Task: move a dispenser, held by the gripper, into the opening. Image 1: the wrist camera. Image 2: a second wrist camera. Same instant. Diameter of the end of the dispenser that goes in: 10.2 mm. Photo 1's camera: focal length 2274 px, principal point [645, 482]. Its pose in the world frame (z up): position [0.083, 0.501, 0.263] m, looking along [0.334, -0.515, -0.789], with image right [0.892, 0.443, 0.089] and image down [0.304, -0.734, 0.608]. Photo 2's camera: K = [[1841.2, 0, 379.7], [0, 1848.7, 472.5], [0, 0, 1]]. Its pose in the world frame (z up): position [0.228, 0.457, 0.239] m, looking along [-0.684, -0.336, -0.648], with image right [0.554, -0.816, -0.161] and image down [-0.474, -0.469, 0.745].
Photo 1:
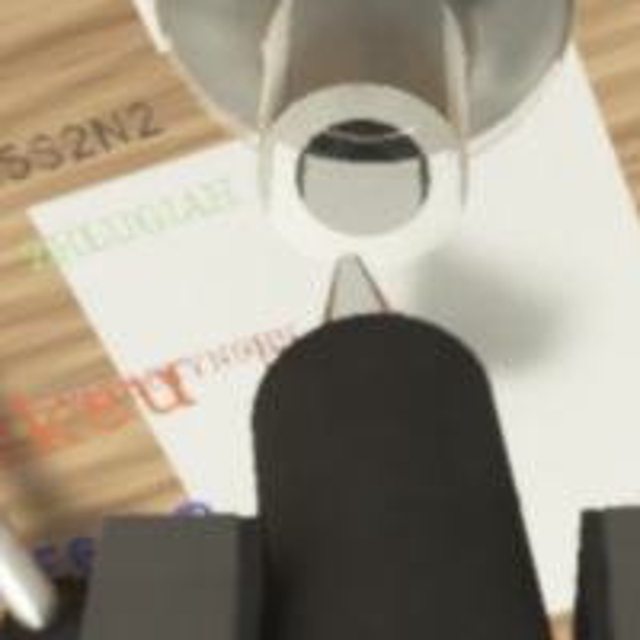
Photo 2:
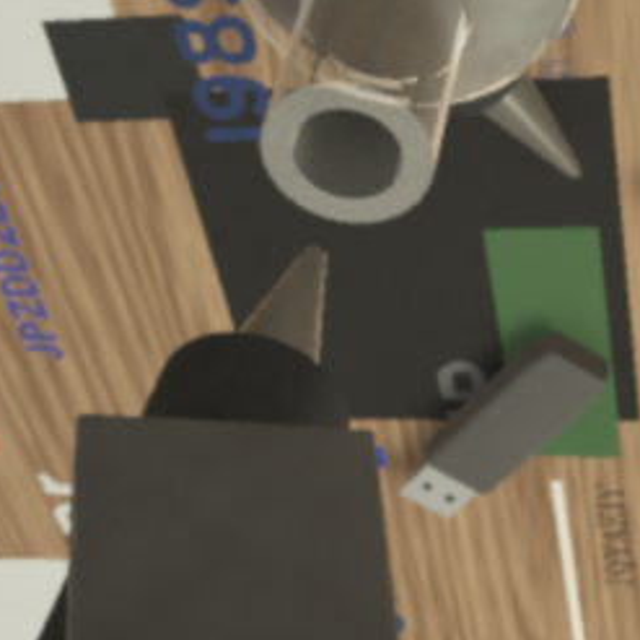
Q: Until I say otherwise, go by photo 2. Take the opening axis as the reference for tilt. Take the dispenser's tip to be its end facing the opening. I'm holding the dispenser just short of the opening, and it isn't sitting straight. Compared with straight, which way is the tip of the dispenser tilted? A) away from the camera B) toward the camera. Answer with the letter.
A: A

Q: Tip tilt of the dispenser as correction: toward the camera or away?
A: As correction, the tip should be tilted 5.1° toward the camera.

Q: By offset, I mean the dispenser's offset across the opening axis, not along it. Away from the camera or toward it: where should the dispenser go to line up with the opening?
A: Toward it

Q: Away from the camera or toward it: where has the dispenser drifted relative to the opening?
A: Away from it

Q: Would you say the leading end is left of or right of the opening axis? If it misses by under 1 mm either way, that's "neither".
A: neither

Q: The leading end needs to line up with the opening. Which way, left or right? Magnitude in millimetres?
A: 0.4 mm right

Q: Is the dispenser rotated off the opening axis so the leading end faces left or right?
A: Right

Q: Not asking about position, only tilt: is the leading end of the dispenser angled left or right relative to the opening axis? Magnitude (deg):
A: 3.9° right
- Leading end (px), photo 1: [349, 263]
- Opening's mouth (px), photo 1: [363, 179]
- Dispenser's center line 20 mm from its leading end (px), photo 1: [370, 398]
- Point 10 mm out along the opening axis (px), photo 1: [361, 243]
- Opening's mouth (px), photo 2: [347, 154]
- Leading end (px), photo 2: [315, 254]
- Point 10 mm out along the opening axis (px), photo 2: [328, 221]
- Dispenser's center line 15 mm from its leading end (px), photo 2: [275, 353]
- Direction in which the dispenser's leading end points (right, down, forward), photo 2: [0.21, -0.67, 0.72]
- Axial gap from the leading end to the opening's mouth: 13.7 mm
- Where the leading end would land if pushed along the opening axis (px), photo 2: [341, 160]
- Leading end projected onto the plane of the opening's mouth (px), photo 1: [351, 174]
